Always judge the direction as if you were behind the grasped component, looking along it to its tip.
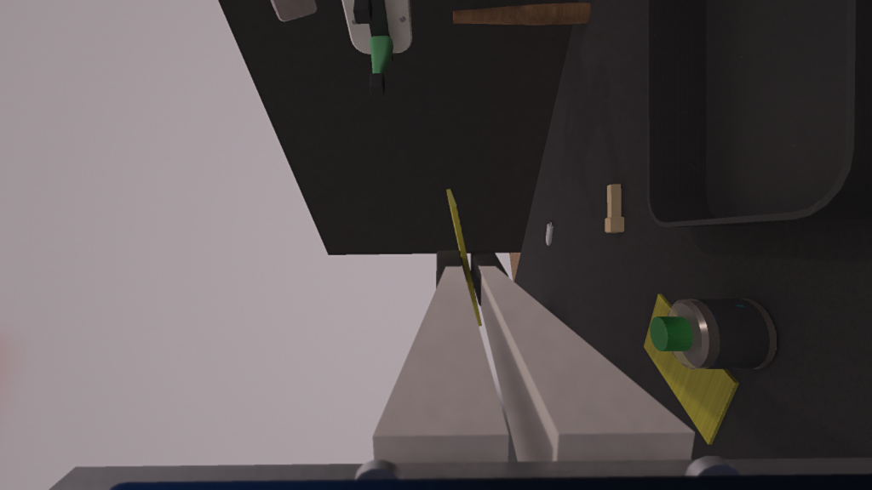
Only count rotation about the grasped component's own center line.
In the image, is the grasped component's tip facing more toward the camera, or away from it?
away
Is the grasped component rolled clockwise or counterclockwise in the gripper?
counterclockwise
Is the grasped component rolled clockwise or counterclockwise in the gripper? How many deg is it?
counterclockwise, 12°
